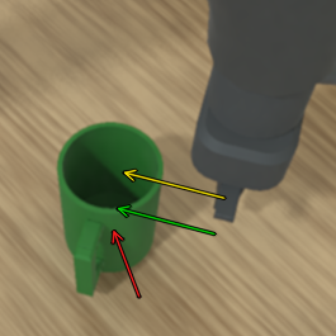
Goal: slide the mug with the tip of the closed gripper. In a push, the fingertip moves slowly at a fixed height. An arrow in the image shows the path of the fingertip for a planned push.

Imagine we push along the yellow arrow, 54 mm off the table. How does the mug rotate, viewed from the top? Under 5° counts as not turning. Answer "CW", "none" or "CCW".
CCW
